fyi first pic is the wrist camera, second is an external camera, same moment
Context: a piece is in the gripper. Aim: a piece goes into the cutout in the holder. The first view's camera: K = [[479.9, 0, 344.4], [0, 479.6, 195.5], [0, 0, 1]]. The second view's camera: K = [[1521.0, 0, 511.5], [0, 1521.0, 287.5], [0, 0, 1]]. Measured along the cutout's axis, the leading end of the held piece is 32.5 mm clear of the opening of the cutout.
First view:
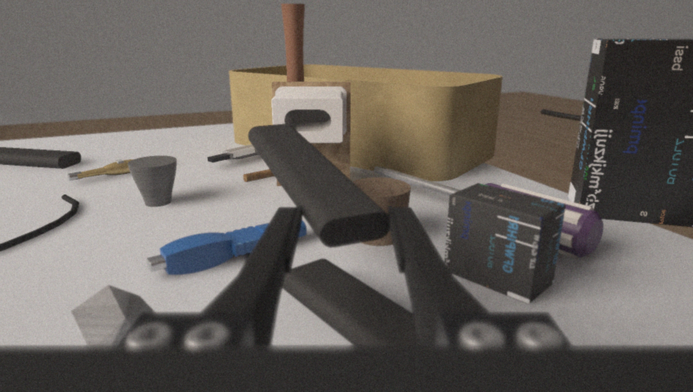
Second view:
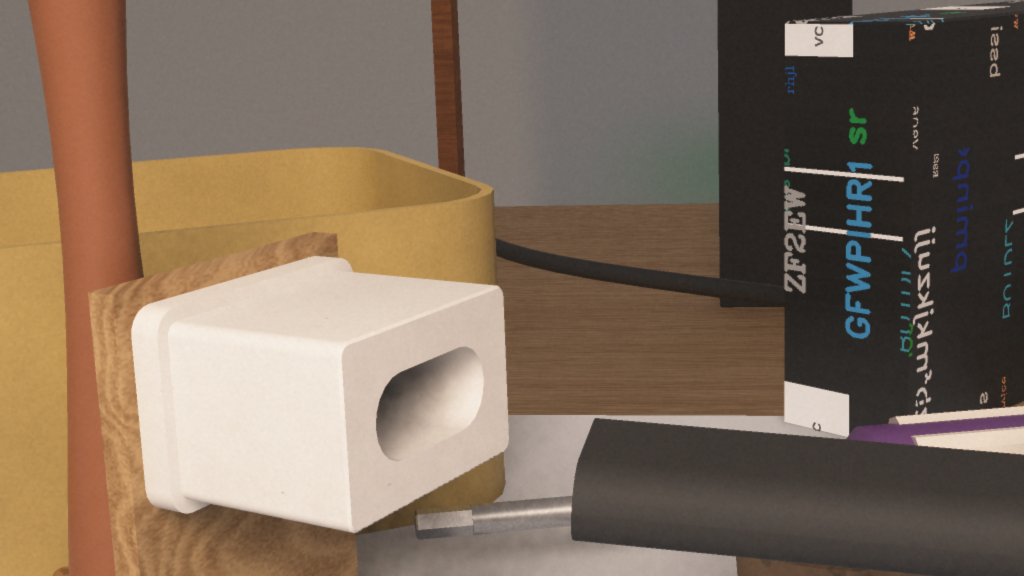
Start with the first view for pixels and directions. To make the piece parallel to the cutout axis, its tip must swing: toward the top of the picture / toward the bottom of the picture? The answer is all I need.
down
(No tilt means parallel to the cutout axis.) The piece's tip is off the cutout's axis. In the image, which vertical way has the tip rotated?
Up
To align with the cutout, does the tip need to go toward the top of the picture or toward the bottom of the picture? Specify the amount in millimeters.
0.9 mm up
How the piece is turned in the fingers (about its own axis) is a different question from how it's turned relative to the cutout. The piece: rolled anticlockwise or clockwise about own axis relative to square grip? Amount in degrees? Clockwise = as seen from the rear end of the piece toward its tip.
0.8 deg clockwise
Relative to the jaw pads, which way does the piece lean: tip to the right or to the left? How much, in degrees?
21.4 deg left
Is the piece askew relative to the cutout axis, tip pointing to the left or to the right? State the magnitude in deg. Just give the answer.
21.4 deg left
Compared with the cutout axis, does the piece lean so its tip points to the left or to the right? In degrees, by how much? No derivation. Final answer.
21.4 deg left
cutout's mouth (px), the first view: [307, 120]
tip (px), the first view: [271, 134]
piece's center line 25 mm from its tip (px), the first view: [284, 148]
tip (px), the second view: [584, 476]
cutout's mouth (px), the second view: [432, 402]
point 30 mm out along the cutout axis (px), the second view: [625, 430]
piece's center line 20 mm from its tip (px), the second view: [754, 492]
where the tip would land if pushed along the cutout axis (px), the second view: [365, 440]
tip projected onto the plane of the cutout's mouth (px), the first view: [280, 122]
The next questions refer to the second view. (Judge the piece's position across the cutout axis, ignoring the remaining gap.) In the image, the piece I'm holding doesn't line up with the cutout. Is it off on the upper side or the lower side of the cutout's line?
lower
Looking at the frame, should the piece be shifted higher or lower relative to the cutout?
Higher
